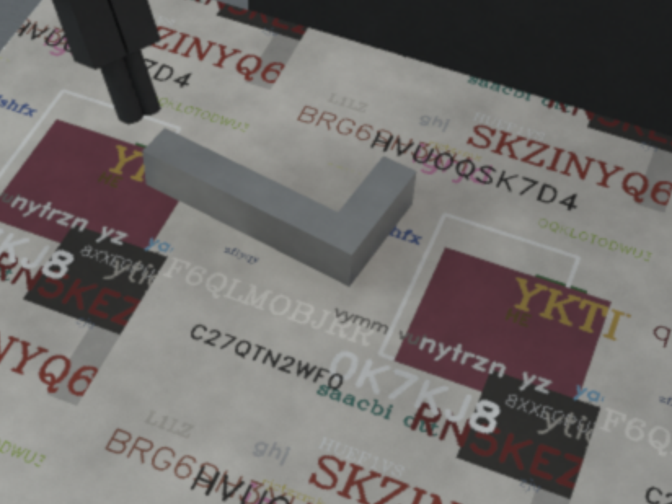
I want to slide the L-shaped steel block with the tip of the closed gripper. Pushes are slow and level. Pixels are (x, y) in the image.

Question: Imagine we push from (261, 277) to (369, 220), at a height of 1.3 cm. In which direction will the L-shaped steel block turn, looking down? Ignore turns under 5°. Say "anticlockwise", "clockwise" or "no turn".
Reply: anticlockwise
